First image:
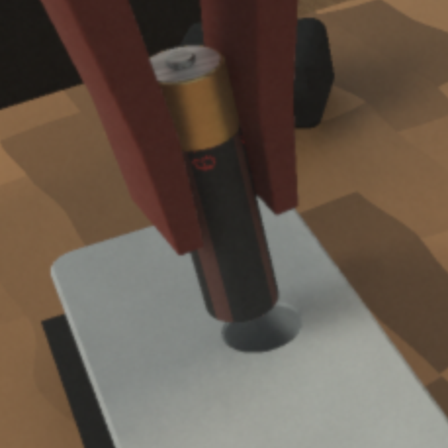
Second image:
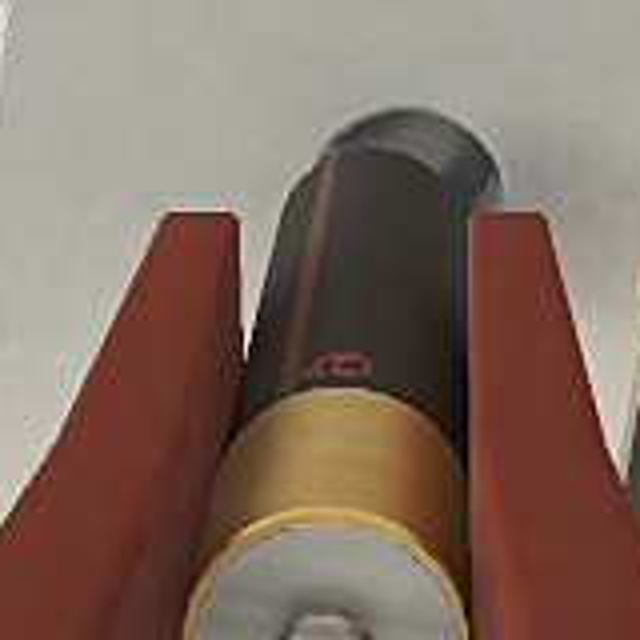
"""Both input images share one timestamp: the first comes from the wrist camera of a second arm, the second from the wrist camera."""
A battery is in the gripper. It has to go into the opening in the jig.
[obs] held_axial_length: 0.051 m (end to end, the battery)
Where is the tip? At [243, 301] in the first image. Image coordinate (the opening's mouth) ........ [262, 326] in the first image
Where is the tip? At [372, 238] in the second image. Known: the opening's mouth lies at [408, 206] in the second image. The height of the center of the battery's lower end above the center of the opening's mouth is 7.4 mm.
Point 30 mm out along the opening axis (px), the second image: [395, 386]

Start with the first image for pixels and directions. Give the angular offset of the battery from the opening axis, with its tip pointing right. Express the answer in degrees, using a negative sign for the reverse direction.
0

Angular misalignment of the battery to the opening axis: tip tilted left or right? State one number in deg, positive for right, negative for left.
0

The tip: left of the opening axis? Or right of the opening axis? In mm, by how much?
2.5 mm left

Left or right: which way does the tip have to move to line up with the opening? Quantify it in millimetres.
2.5 mm right
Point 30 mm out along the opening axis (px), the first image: [230, 198]

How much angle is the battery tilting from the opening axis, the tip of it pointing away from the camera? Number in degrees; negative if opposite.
0
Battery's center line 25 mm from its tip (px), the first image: [214, 191]
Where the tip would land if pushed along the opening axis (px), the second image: [376, 201]

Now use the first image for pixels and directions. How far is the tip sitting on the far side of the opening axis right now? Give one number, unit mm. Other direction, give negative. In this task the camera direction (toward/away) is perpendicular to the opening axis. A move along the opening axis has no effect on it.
-0.4
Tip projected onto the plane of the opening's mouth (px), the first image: [250, 330]
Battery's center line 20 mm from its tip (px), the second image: [358, 362]

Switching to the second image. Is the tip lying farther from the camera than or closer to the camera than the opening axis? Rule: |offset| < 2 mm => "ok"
ok
